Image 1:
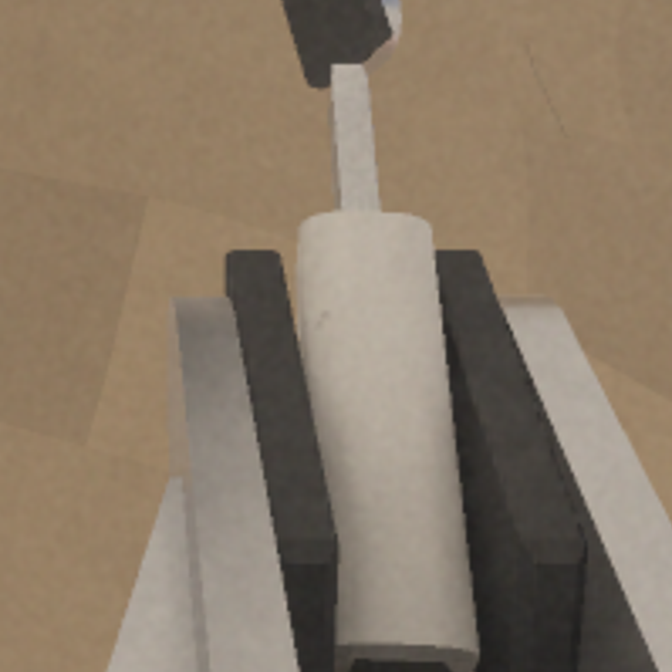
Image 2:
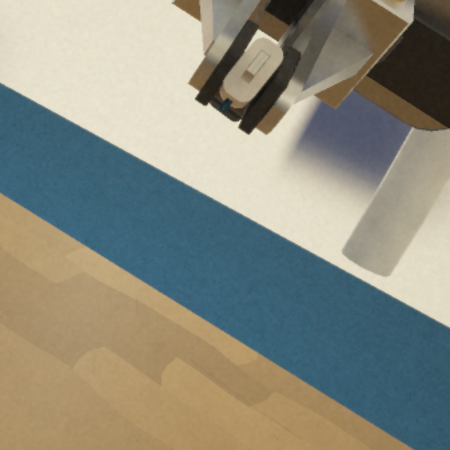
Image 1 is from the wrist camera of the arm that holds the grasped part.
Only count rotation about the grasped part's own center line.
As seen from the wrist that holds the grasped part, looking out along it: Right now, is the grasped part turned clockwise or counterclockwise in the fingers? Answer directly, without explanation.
Counterclockwise

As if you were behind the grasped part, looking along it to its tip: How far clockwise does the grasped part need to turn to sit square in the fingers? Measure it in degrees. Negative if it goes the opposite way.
4
